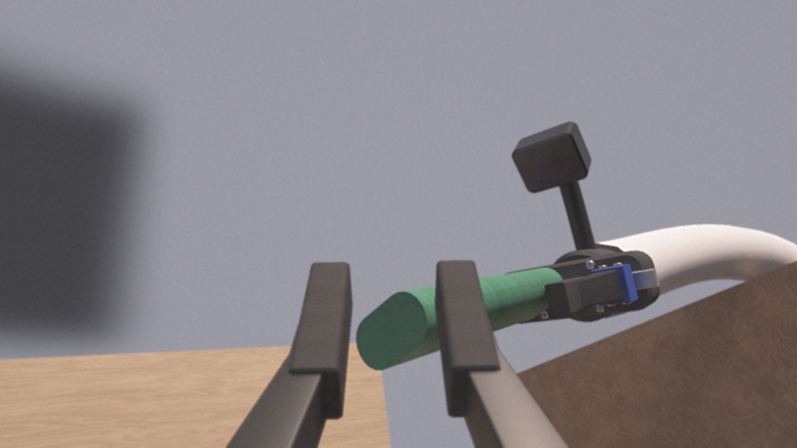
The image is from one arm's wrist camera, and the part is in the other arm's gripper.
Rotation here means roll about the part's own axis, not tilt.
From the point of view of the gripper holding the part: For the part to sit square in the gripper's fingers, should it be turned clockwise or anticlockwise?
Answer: Anticlockwise
